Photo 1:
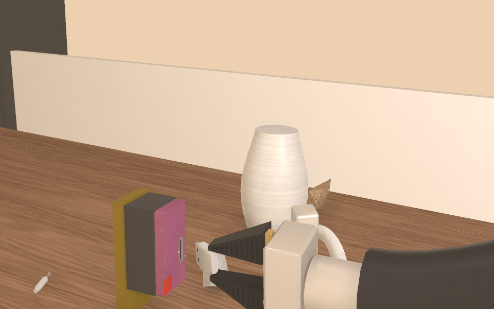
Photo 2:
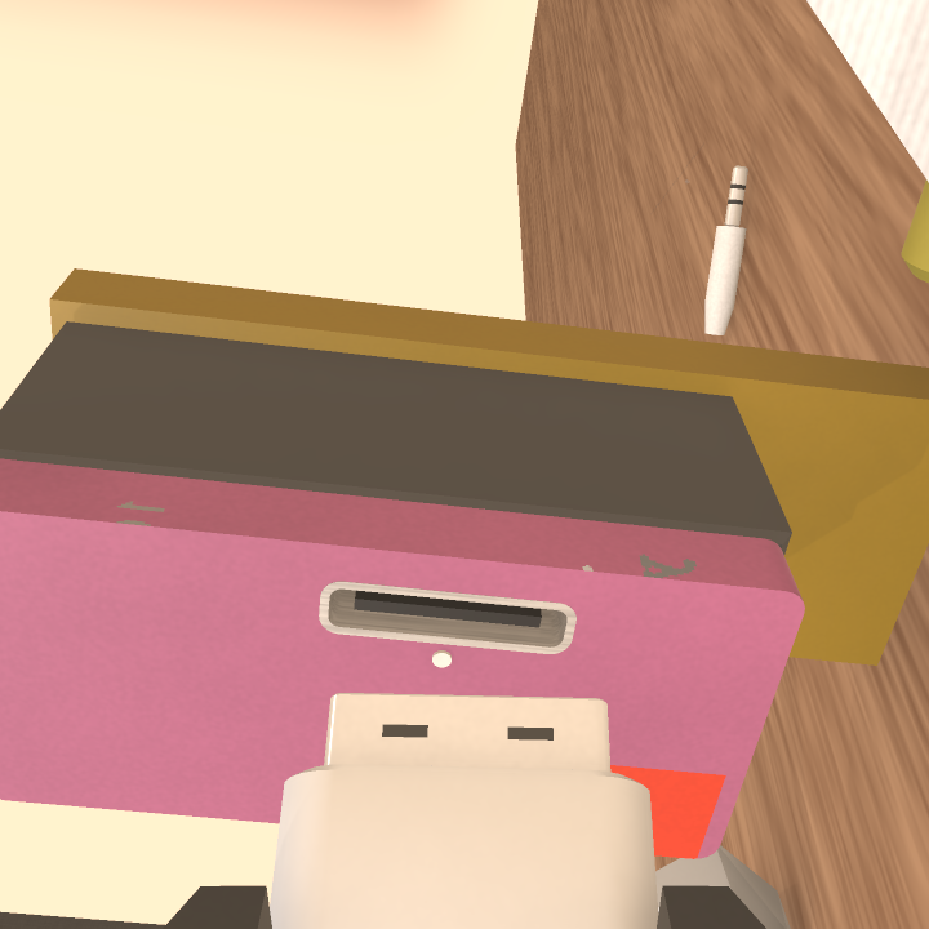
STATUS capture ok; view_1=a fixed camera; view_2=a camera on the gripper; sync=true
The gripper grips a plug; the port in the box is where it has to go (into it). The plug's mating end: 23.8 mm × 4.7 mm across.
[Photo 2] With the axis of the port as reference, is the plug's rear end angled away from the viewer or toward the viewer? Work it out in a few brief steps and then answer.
If it were straight, the plug would be seen about 44° from end-on
It's seen about 68° from end-on
Its rear end leans 68 - 44 = 24° away from the viewer, so its leading end points toward the viewer
Answer: Away

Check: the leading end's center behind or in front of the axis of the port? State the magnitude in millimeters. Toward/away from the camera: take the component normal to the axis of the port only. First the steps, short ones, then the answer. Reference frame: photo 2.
Photo 2: leading end at (468, 705), port at (447, 618)
Photo 1: leading end at (197, 252), port at (181, 249)
Let g be the gap along the axis, d the offset away from photo 2's camera, and s the offset to the right in photo 2
s ≈ 2.0 mm
In photo 2 it looks 7.4 mm out along the axis: 0.63 g + 0.77 d - 0.01 s = 7.4
In photo 1 it looks 16.2 mm out along the axis: 0.89 g - 0.37 d + 0.26 s = 16.2
Solving: g = 16.1 mm, d = -3.6 mm
Answer: 3.6 mm in front

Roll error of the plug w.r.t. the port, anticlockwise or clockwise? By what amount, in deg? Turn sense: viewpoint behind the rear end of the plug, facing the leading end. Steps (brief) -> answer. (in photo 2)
Across its leading end, its midline runs from (332, 702) to (605, 707)
Matched to the port, that would run from (331, 695) to (603, 714)
So it's rolled about 7° anticlockwise
Answer: 7° anticlockwise

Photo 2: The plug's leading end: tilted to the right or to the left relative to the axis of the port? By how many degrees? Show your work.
Leading end at (468, 705)
10 mm back along its center line: (465, 820)
If it were straight, that would be at (469, 793)
The difference has a component of 2.7 px to the left
At about 12.39 px/mm, that's 2.7 / 12.39 = 0.2 mm
Its rear end leans asin(0.2 / 10) = 1° that way, so its leading end points to the right
Answer: 1° right
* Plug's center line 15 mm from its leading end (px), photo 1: (207, 258)
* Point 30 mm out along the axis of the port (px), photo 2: (442, 863)
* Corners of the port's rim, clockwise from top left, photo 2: (330, 587), (569, 611), (561, 648), (327, 625)
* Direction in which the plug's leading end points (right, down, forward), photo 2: [0.03, -0.82, 0.57]
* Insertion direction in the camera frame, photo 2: [0.00, -0.52, 0.85]
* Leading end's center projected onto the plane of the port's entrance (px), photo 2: (468, 591)
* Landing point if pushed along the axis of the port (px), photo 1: (183, 249)
